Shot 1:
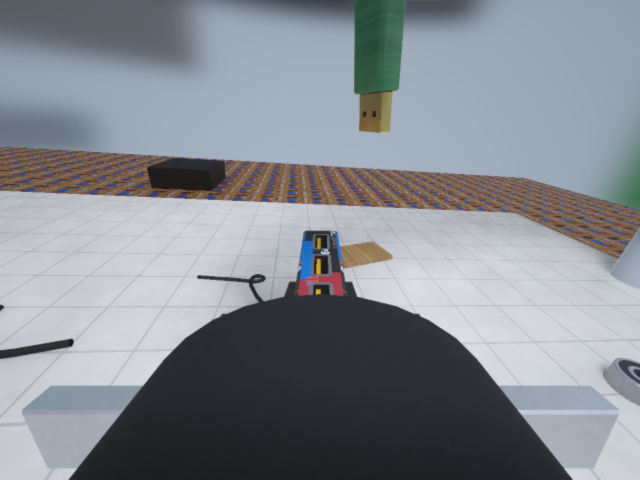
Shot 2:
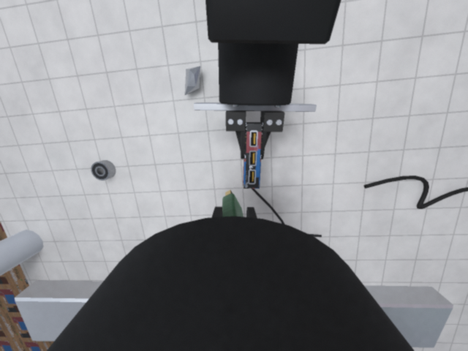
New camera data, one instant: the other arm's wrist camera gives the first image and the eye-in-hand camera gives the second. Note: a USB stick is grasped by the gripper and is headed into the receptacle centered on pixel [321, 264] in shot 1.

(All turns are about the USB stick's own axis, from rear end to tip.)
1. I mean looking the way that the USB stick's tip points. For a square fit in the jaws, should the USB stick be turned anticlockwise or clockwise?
clockwise
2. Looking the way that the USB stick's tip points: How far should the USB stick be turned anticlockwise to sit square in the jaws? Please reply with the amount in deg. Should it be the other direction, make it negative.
-27.5
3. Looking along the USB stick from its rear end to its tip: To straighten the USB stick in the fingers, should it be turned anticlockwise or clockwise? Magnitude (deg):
clockwise, 27.5 degrees
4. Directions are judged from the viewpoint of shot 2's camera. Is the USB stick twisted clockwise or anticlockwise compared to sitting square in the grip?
anticlockwise
